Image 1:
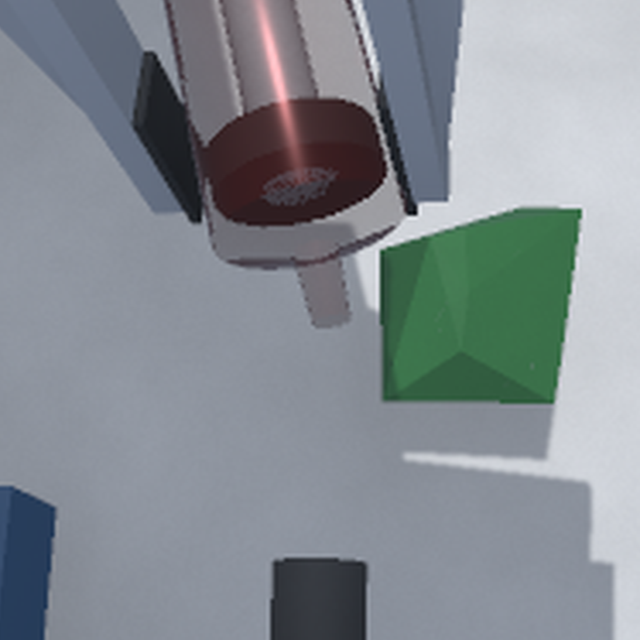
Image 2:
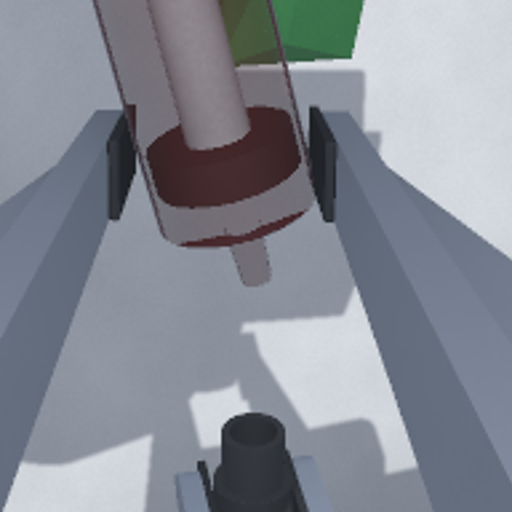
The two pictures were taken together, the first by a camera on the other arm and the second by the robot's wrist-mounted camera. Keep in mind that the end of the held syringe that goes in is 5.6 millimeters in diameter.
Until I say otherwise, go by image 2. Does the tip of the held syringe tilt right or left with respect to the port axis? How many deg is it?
Right, 13°
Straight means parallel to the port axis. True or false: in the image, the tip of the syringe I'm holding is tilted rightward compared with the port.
True
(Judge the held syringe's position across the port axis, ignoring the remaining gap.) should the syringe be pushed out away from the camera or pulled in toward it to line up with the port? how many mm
pulled in toward the camera, 1.4 mm
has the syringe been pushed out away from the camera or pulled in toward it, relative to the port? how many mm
pushed out away from the camera, 1.4 mm
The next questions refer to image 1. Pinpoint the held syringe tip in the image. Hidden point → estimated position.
(331, 321)
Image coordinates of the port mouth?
(319, 562)
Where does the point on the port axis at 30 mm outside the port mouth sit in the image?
(325, 299)
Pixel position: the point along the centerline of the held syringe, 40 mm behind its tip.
(265, 35)
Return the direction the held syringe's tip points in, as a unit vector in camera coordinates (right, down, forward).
[0.20, 0.97, -0.16]
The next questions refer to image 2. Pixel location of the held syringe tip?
(257, 279)
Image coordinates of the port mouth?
(253, 431)
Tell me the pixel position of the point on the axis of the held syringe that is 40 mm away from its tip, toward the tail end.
(188, 25)
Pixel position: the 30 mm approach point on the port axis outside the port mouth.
(254, 270)
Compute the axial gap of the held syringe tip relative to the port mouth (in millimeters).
27.8 mm
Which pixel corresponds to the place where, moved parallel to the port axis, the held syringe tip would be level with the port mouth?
(255, 426)
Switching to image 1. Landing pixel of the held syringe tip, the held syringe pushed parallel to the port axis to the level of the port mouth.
(326, 564)
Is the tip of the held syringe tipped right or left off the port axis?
Right
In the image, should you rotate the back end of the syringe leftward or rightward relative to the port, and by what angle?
Rightward, 13°
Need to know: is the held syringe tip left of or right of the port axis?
Right
